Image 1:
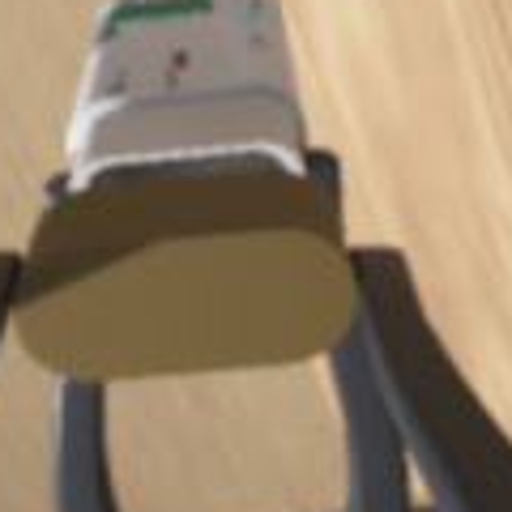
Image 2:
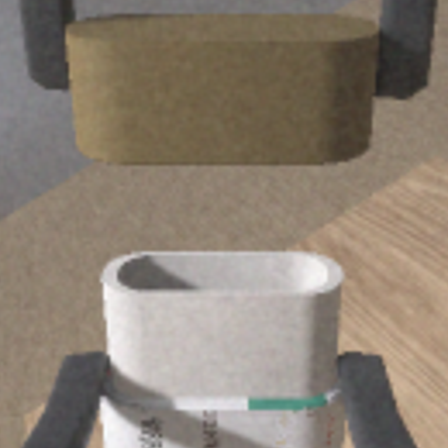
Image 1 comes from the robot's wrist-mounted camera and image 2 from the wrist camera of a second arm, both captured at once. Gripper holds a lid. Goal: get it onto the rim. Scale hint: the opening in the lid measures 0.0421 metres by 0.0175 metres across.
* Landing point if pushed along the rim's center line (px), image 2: (225, 263)
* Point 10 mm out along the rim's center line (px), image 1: (186, 222)
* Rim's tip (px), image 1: (187, 193)
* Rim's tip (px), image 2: (222, 272)
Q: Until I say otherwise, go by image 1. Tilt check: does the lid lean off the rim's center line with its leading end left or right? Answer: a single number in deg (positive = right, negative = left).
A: 0
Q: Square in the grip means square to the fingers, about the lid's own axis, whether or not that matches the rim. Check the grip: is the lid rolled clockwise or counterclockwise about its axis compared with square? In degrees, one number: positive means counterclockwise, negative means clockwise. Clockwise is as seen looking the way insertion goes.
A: 5
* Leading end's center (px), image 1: (186, 242)
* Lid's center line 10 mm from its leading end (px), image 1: (185, 277)
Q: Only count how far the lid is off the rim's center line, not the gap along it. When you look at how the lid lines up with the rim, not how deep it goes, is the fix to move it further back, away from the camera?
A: Yes
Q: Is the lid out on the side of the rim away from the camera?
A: No
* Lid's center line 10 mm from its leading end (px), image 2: (223, 79)
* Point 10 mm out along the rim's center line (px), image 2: (221, 217)
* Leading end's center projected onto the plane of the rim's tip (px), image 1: (187, 177)
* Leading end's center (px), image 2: (224, 142)
